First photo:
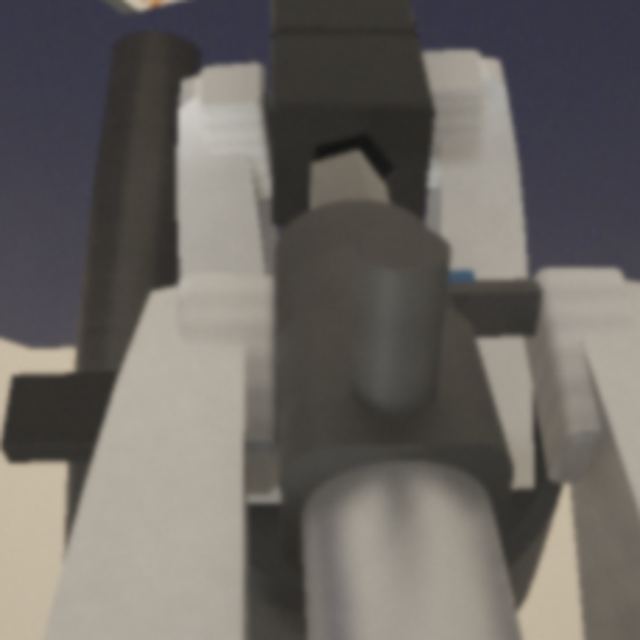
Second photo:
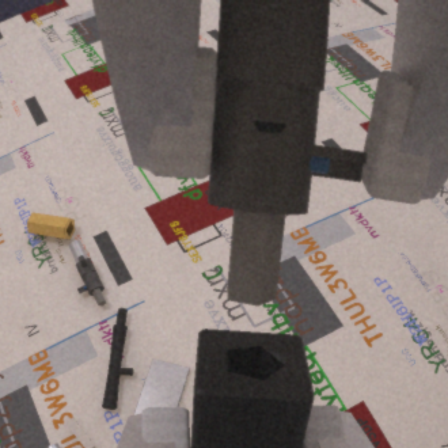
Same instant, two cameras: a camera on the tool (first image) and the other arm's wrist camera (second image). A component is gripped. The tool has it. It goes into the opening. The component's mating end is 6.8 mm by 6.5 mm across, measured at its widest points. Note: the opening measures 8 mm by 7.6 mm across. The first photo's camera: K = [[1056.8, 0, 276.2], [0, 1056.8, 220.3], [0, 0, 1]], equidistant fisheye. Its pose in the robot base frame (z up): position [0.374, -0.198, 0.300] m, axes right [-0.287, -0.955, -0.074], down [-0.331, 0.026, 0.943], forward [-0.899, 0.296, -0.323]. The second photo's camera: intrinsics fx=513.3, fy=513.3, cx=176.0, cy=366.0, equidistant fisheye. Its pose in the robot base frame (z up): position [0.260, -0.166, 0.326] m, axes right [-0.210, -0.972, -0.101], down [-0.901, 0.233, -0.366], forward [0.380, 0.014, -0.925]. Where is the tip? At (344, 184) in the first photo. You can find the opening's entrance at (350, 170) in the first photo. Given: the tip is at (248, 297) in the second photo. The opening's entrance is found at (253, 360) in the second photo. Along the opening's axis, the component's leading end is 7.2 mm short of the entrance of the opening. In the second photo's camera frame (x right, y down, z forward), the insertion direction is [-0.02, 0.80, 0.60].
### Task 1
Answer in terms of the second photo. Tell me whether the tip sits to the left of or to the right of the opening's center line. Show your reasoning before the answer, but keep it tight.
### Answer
Tip at (248, 297), opening at (253, 360)
Gap along the axis ≈ 7.2 mm
Pushed straight in, it lands at (243, 343)
Its miss has a component of 11.3 px to the left
Scale that way ≈ 7.35 px/mm
Offset = 11.3 / 7.35 = 1.5 mm
Final answer: left
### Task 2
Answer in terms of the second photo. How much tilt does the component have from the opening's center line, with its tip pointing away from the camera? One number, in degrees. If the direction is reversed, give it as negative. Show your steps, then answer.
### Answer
If it were straight, the component would be seen about 61° from end-on
It's seen about 72° from end-on
Its tail end leans 72 - 61 = 11° further from the camera, so its tip points nearer to the camera
Final answer: -11
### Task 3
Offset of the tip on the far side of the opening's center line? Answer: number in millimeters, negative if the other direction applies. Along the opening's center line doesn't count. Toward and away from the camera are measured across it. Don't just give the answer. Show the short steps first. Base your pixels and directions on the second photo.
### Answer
The second photo: tip at (248, 297), opening at (253, 360)
The first photo: tip at (344, 184), opening at (350, 170)
Let g be the gap along the axis, d the offset away from the second photo's camera, and s the offset to the right in the second photo
s ≈ -1.5 mm
In the second photo it looks 8.1 mm out along the axis: 0.81 g + 0.58 d + 0.01 s = 8.1
In the first photo it looks 1.1 mm out along the axis: 0.6 g - 0.78 d + 0.17 s = 1.1
Solving: g = 7.3 mm, d = 3.8 mm
Final answer: 3.8
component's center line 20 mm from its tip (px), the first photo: (365, 313)
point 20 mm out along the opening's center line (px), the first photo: (363, 319)
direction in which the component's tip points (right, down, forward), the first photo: [-0.02, -0.48, 0.88]
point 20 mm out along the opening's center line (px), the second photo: (269, 216)
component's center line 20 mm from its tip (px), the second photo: (263, 143)
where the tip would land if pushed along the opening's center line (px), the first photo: (340, 136)
